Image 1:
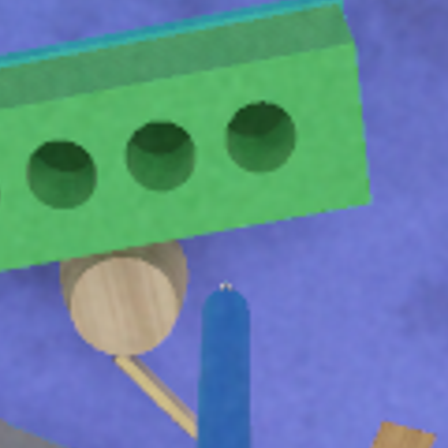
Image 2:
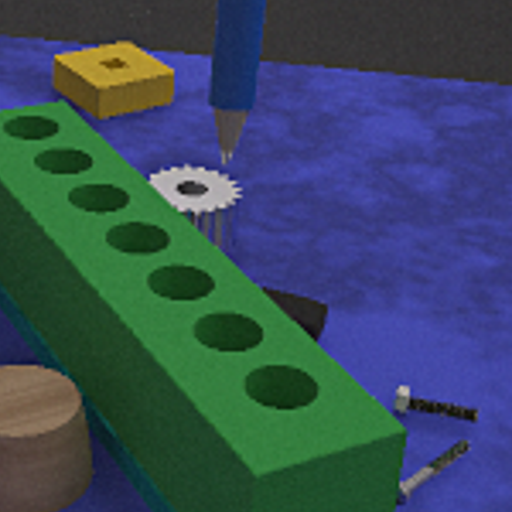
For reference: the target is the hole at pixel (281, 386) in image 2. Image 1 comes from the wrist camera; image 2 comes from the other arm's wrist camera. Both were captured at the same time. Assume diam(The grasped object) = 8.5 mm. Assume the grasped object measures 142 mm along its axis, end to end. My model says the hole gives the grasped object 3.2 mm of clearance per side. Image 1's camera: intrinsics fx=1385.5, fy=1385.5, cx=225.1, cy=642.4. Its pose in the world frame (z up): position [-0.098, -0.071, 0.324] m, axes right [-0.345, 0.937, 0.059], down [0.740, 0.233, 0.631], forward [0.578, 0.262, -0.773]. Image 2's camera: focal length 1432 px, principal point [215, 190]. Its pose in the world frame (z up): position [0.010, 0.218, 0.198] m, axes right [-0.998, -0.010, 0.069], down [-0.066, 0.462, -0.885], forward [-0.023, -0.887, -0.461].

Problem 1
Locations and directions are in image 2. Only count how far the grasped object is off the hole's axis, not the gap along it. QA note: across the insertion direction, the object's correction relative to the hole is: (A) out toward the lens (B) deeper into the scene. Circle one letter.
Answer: A
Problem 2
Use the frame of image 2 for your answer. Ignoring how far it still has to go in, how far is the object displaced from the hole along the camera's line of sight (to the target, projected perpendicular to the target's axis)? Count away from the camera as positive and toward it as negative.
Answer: +4 mm
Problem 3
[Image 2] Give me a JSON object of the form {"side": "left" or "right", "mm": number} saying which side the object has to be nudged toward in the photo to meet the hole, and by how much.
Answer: {"side": "right", "mm": 15}
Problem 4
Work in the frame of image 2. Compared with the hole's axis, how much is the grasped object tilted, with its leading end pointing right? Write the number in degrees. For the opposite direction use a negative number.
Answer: -1
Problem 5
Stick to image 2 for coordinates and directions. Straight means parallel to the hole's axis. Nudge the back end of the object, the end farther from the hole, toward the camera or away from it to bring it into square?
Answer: Toward the camera
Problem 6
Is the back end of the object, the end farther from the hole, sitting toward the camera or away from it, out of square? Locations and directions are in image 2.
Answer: Away from it
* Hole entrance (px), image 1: [260, 138]
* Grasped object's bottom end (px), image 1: [226, 284]
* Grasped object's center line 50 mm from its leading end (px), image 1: [224, 406]
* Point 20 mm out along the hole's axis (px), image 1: [268, 173]
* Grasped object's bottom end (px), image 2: [225, 165]
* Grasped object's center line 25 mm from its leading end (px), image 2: [238, 35]
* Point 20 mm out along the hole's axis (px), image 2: [290, 300]
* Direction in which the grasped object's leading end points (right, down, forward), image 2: [-0.09, 0.92, 0.39]
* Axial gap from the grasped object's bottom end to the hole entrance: 45 mm
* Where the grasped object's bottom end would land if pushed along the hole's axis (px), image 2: [209, 366]
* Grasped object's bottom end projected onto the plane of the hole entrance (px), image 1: [213, 193]
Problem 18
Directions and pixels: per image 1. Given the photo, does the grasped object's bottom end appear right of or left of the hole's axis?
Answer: Left
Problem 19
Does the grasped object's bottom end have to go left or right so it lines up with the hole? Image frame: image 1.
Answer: Right
